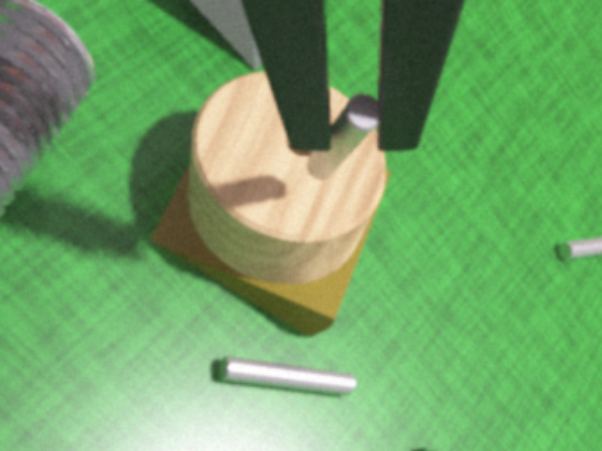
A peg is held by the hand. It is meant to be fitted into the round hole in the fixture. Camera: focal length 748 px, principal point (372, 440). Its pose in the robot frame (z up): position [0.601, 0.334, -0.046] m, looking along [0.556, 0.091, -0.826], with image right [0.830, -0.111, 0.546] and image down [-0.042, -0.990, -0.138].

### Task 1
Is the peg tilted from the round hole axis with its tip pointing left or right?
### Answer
Left
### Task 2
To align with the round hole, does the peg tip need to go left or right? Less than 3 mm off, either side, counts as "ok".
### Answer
Left
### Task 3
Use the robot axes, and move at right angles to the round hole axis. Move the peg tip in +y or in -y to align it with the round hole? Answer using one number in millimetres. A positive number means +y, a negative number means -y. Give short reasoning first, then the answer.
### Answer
Move right ≈ -5.1 mm, along [0.87, -0.37, 0.32]
Move away from the camera ≈ 11.6 mm, along [0.40, 0.91, -0.03]
y: -5.1 × -0.37 + 11.6 × 0.91 = 12.4 mm
Answer: 12.4
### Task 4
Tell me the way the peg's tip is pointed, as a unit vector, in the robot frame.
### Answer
[0.31, 0.21, -0.93]
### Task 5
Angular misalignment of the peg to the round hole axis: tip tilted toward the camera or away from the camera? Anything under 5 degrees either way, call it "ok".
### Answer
Away
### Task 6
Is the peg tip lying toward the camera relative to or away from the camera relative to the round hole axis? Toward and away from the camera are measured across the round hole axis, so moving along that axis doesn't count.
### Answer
Toward
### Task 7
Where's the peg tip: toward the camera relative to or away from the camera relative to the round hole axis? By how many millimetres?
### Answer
Toward, 11.6 mm
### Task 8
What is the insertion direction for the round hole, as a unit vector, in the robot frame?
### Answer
[0.28, -0.15, -0.95]
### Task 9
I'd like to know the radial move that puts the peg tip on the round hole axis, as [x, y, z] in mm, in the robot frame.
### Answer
[0.3, 12.5, -1.9]
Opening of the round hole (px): (301, 141)
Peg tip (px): (320, 166)
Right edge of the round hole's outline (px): (317, 147)
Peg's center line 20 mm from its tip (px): (344, 136)
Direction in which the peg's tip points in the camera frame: [-0.27, -0.09, 0.96]
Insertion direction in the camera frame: [-0.27, 0.27, 0.92]
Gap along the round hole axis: 9.4 mm
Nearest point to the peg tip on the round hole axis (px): (310, 110)
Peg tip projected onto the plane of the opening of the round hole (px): (311, 193)
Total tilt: 21 degrees
